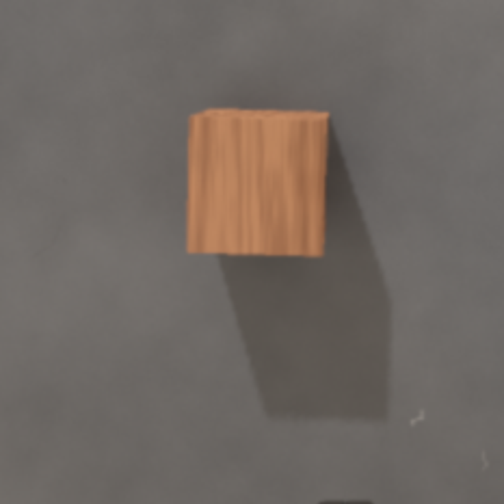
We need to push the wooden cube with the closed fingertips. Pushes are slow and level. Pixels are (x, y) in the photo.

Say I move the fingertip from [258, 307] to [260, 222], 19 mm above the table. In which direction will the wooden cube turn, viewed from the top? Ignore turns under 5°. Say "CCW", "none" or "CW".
none
